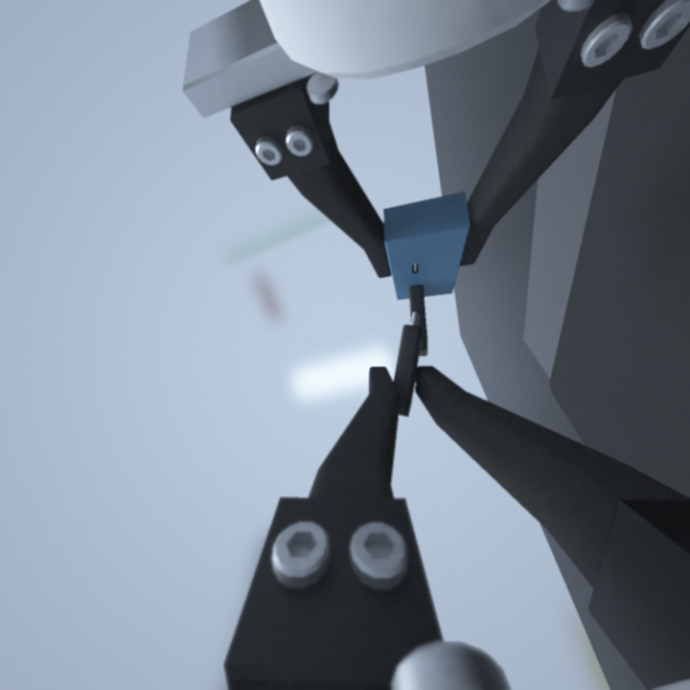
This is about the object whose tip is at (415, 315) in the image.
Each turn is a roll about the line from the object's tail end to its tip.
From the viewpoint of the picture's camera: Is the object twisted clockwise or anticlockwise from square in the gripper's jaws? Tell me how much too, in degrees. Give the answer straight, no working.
Anticlockwise, 15°
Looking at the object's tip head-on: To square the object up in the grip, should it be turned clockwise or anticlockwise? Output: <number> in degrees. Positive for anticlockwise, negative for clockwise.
15
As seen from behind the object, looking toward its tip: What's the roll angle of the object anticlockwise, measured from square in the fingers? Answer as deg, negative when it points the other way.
15
